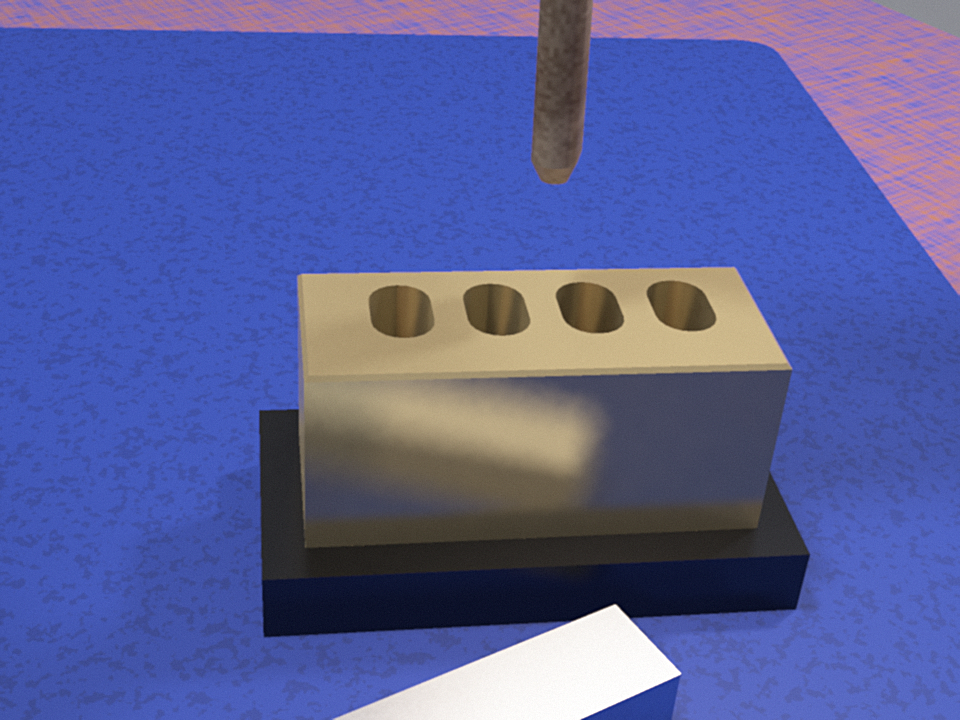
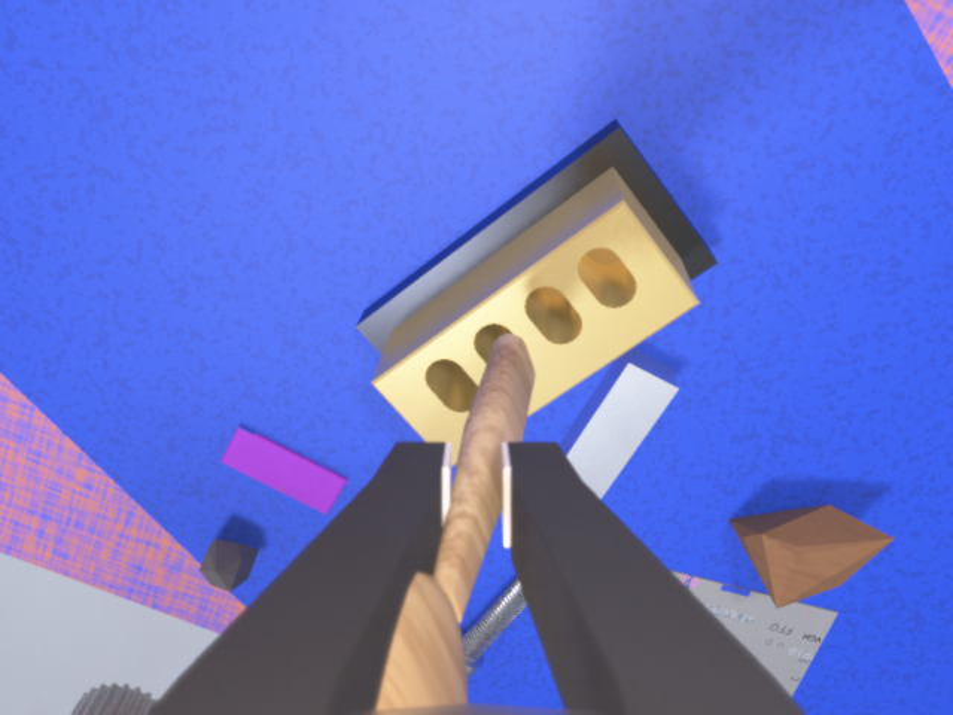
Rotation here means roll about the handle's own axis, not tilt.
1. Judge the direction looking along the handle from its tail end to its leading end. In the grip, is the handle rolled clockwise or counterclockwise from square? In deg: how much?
19 deg counterclockwise
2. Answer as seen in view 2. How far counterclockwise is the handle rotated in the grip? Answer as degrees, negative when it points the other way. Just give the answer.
19
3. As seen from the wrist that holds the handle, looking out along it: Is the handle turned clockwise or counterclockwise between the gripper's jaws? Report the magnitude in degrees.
19 deg counterclockwise
